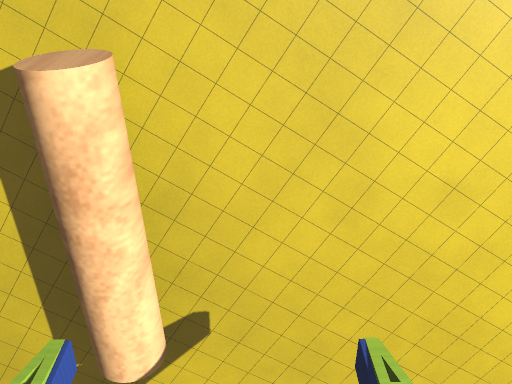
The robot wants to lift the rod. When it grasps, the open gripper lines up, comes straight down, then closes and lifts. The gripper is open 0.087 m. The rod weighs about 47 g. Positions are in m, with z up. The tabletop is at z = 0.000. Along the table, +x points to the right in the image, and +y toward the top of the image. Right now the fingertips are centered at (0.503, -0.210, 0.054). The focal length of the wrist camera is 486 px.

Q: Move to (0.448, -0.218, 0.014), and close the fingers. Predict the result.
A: It's held firmly, and lifts cleanly.

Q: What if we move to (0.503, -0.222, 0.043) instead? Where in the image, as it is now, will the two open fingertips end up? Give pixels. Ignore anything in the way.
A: (90, 353) and (346, 352)

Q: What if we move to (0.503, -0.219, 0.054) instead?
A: (79, 374) and (353, 372)
